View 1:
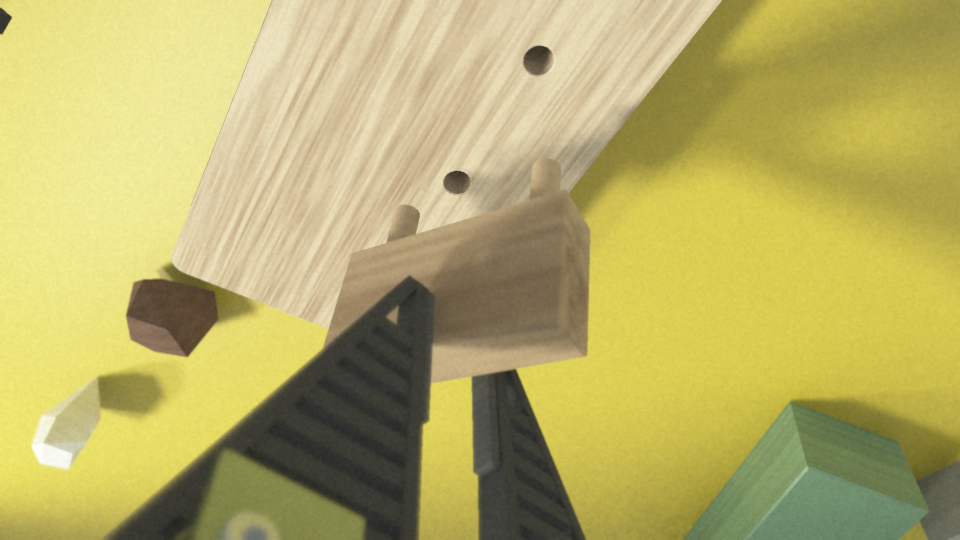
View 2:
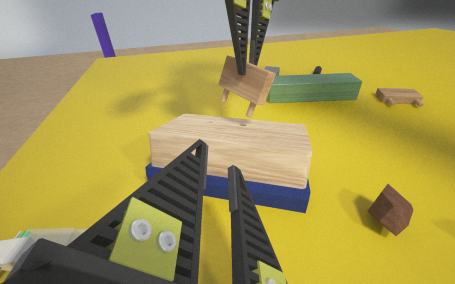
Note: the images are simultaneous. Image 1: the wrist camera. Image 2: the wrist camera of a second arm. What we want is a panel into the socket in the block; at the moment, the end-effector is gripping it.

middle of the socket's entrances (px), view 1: (495, 125)
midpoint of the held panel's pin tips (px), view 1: (473, 190)
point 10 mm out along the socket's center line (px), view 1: (497, 148)
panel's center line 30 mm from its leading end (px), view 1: (451, 314)
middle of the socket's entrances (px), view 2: (225, 123)
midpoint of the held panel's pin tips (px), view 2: (235, 108)
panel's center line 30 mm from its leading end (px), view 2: (246, 75)
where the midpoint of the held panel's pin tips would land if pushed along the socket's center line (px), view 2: (234, 124)
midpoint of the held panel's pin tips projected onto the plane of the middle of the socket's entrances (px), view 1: (472, 155)
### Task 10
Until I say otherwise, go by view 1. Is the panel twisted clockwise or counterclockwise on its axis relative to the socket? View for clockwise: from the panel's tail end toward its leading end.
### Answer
clockwise
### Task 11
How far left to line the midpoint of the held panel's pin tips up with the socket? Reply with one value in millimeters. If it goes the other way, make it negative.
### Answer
-5
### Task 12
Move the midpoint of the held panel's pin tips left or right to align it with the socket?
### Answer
right
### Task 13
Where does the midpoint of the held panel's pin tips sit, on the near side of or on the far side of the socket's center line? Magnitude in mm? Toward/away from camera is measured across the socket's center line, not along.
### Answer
far side, 7 mm
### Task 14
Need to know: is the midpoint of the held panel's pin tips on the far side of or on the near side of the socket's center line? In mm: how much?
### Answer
far side, 7 mm
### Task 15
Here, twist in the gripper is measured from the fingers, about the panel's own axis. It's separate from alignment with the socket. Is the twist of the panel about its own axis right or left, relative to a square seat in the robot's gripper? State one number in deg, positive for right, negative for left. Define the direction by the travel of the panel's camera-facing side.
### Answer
15
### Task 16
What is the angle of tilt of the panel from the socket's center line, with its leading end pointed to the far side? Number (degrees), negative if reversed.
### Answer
-13
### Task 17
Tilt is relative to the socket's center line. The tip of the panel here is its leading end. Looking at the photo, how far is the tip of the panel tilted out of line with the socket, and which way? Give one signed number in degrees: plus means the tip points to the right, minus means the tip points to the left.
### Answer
9°
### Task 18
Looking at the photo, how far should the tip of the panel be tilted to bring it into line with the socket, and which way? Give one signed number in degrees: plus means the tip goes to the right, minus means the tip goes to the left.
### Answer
-9°
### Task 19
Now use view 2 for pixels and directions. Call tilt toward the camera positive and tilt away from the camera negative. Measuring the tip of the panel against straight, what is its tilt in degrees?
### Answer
-4°
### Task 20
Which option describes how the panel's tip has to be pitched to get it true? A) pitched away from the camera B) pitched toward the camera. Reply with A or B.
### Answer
B
